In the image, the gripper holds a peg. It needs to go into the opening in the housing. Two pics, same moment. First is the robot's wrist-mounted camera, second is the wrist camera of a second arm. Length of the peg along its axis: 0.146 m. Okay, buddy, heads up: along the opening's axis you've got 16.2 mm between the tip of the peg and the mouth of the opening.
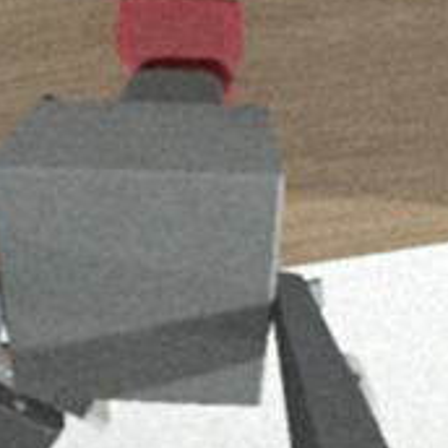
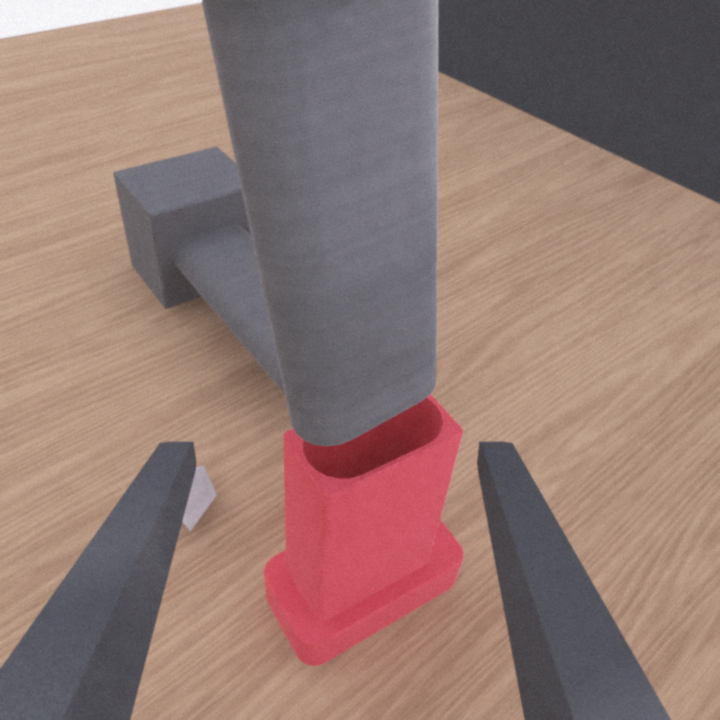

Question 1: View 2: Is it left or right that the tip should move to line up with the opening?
right
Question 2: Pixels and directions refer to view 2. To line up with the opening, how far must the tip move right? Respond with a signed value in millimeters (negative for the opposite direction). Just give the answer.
3.5
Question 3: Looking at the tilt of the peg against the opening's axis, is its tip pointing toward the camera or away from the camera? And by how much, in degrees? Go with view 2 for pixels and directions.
toward, 1°
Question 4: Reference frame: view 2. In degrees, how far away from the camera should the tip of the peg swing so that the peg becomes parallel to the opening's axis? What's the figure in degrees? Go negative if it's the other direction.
1
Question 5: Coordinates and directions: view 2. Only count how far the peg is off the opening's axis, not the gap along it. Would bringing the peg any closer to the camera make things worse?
Yes
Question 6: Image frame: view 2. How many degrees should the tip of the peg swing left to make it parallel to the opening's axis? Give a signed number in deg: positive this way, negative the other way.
8
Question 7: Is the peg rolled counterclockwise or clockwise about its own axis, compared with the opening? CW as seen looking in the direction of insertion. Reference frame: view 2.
counterclockwise
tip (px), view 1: [173, 94]
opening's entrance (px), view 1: [182, 80]
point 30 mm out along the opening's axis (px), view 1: [187, 108]
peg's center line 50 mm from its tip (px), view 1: [165, 137]
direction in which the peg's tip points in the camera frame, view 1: [0.07, -0.41, 0.91]
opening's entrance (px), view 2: [374, 431]
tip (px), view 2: [364, 396]
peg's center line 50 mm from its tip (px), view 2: [347, 221]
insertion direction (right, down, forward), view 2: [-0.07, 0.72, 0.69]
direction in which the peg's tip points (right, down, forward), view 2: [0.07, 0.73, 0.68]
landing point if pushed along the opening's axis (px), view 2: [360, 438]
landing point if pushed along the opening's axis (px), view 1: [171, 80]
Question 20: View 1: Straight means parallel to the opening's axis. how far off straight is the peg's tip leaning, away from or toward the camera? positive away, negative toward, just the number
+6°
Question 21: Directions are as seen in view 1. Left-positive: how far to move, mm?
-4.5 mm
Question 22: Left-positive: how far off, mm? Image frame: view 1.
4.5 mm
